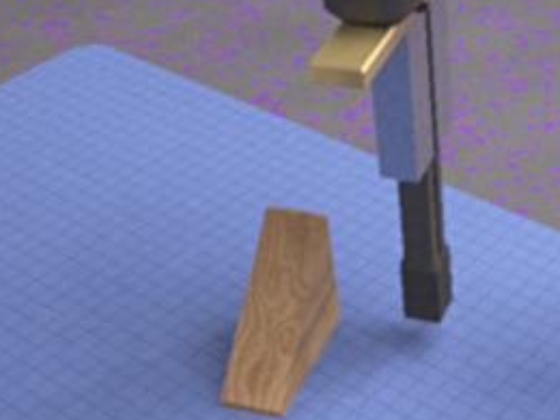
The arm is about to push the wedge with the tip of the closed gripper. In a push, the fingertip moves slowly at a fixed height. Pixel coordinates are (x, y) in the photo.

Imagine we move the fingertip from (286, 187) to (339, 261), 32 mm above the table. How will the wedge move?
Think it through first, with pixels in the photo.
In the photo, it goes mostly down.
The center of mass is at (286, 311). Projected to the push's height, it's at (281, 277).
The push's line passes right of the center of mass.
Pushing down, right of the center of mass, turns it clockwise.
Answer: It slides, and turns clockwise by about 25° (seen from above).
